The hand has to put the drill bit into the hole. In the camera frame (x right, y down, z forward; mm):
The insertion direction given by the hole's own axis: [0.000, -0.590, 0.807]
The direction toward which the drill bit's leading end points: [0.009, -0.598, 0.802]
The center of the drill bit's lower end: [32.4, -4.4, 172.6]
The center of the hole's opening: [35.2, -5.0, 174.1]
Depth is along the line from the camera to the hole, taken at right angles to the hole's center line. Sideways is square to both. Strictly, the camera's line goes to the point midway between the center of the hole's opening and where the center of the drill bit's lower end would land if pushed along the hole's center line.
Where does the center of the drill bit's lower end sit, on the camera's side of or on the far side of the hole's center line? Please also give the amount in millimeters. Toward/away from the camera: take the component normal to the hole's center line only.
1 mm to the camera's side
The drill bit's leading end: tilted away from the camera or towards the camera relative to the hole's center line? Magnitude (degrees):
0.3° towards
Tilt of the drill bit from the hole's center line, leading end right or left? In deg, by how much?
0.6° right
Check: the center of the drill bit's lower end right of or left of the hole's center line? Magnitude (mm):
3 mm left
